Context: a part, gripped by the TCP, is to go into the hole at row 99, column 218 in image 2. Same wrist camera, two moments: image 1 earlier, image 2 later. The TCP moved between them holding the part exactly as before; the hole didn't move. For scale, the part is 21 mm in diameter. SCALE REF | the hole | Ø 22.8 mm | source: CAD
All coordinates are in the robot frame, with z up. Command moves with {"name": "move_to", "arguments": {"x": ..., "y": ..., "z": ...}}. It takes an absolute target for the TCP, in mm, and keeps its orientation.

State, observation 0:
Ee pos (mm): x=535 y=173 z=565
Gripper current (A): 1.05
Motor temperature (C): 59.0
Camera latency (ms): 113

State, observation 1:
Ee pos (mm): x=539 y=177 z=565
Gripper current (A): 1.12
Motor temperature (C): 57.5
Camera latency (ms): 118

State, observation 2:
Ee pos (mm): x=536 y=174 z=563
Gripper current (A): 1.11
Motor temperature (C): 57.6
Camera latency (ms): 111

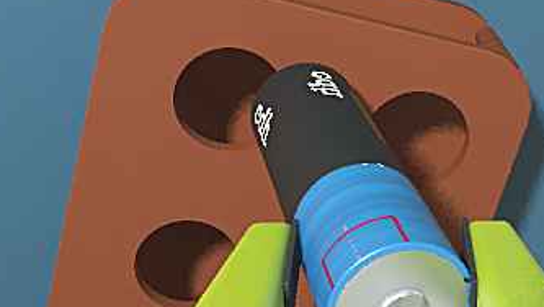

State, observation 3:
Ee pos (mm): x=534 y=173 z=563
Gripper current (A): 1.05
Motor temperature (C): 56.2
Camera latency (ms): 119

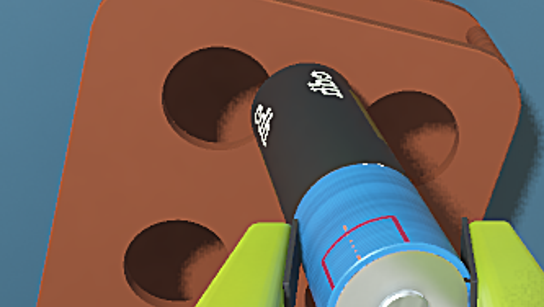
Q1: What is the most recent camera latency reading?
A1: 119 ms
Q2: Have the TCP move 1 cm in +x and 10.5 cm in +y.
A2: {"name": "move_to", "arguments": {"x": 544, "y": 278, "z": 563}}
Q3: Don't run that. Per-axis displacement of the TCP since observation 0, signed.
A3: x=-1 y=0 z=-2
